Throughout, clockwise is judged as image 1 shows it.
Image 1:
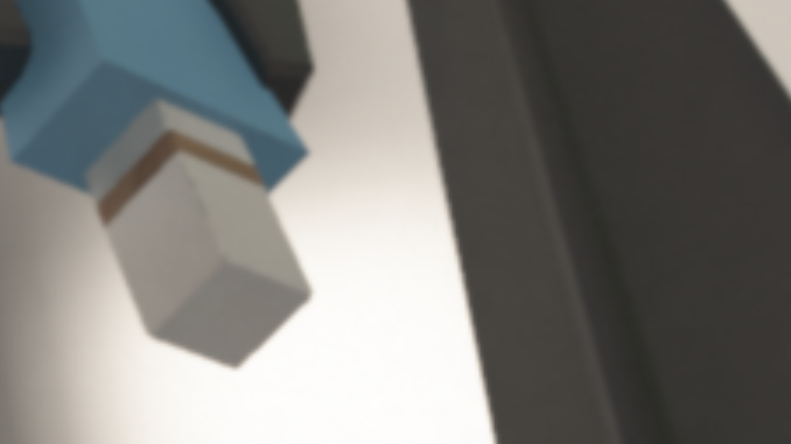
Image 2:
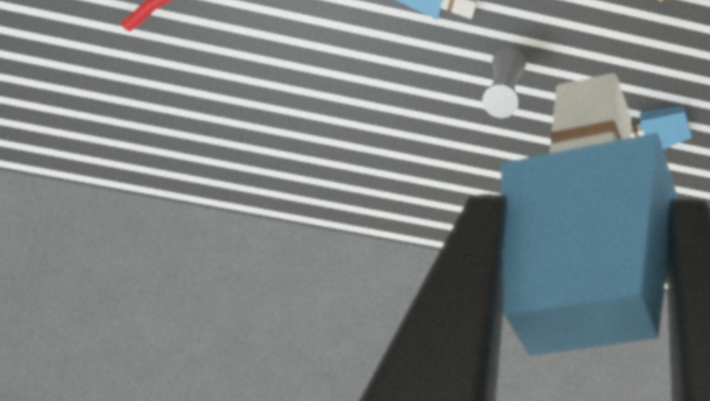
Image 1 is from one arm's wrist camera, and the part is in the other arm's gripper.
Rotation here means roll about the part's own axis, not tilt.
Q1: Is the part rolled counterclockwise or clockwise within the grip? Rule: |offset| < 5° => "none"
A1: Clockwise

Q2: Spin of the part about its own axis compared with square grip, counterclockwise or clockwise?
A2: Clockwise

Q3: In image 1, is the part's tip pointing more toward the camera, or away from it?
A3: Toward
